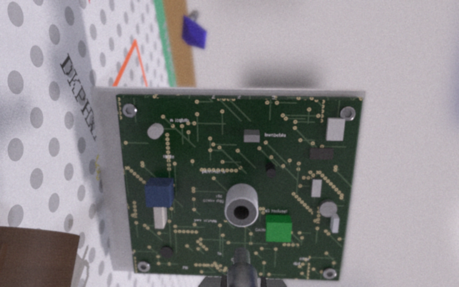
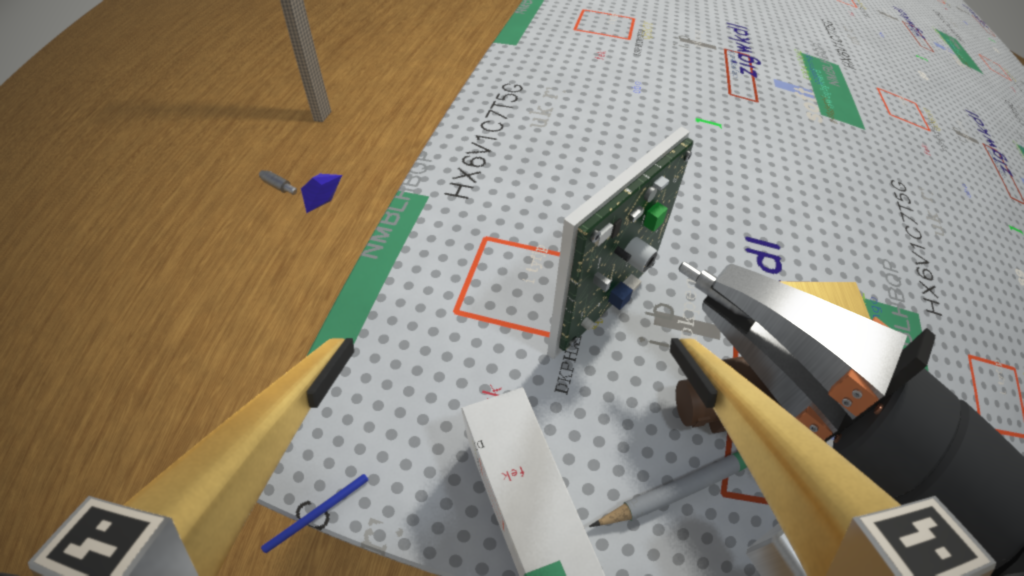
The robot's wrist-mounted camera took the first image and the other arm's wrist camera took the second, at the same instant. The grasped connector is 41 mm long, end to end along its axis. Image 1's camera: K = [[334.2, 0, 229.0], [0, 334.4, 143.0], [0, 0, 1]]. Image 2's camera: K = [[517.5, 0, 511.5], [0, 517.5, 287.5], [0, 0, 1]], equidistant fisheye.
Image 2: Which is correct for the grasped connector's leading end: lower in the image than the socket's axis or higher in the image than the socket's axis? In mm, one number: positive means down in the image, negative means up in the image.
-7.0
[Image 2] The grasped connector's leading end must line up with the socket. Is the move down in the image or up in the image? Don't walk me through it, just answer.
Down
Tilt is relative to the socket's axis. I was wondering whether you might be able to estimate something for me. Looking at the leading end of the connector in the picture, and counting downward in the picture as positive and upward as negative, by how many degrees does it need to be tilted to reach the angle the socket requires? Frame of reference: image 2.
-2°
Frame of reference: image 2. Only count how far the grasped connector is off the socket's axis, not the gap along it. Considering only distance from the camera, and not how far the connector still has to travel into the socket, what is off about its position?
It is too far from the camera
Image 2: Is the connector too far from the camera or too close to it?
Too far from the camera, by 5.3 mm.
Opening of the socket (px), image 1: (241, 212)
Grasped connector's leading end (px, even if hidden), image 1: (241, 252)
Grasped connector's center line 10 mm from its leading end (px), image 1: (241, 272)
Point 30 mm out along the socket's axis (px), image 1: (239, 265)
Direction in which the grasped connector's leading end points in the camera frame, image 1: [0.02, -0.33, 0.95]
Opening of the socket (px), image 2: (650, 262)
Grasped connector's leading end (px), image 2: (680, 265)
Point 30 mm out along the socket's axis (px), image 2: (701, 299)
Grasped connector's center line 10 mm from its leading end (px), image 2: (698, 276)
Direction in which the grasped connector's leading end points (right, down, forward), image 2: [-0.73, -0.54, 0.42]
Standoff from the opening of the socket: 12.0 mm
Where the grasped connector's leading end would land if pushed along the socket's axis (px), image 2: (660, 251)
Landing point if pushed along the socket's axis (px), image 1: (242, 233)
